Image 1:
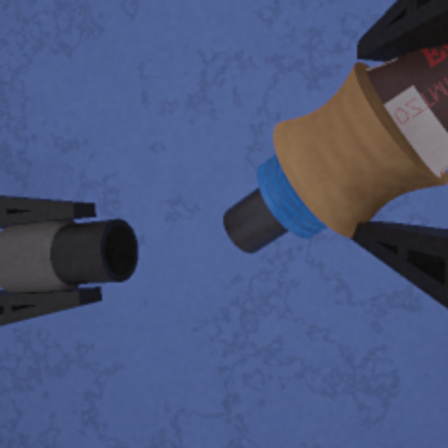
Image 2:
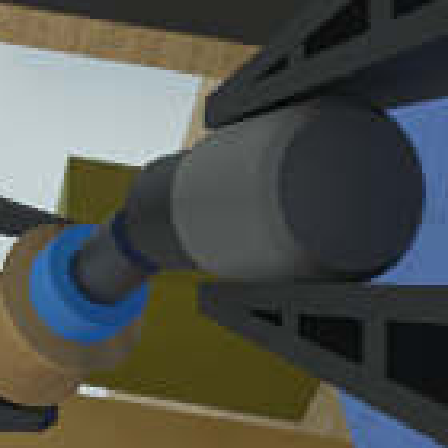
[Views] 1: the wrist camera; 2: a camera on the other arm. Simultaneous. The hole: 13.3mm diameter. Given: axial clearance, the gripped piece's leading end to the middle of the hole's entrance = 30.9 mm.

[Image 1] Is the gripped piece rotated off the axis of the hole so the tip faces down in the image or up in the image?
down
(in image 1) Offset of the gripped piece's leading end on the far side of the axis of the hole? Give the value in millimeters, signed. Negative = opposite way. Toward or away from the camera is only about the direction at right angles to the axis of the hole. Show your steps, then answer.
Image 1: tip at [240, 231], hole at [120, 250]
Image 2: tip at [143, 237], hole at [179, 212]
Let g be the gap along the axis, d the offset away from image 1's camera, and s the offset downward in image 1
s ≈ -2.1 mm
In image 1 it looks 29.8 mm out along the axis: 0.8 g + 0.6 d + 0.01 s = 29.8
In image 2 it looks 6.6 mm out along the axis: 0.44 g - 0.89 d - 0.15 s = 6.6
Solving: g = 31.1 mm, d = 8.3 mm
Answer: 8.3
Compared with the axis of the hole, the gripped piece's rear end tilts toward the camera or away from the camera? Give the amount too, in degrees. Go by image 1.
toward, 10°
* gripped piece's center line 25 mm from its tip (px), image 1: [318, 178]
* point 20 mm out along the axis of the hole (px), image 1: [186, 244]
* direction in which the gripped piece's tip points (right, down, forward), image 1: [-0.68, 0.54, 0.50]
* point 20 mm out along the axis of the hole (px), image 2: [123, 220]
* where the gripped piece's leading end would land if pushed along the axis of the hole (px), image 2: [232, 229]
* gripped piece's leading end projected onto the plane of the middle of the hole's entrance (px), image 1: [138, 240]
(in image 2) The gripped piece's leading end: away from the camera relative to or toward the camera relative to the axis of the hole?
away
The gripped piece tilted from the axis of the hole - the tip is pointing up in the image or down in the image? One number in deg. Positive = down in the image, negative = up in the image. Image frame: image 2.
-23
